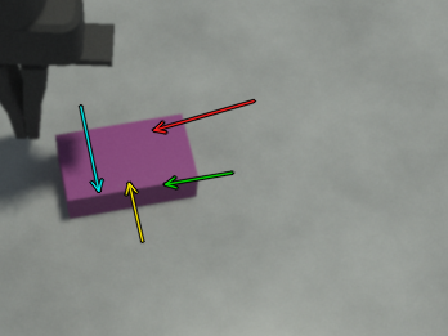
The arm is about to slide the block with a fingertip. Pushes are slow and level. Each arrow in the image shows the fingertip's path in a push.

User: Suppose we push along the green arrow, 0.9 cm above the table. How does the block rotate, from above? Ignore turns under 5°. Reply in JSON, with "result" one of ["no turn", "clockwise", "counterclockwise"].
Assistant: {"result": "clockwise"}
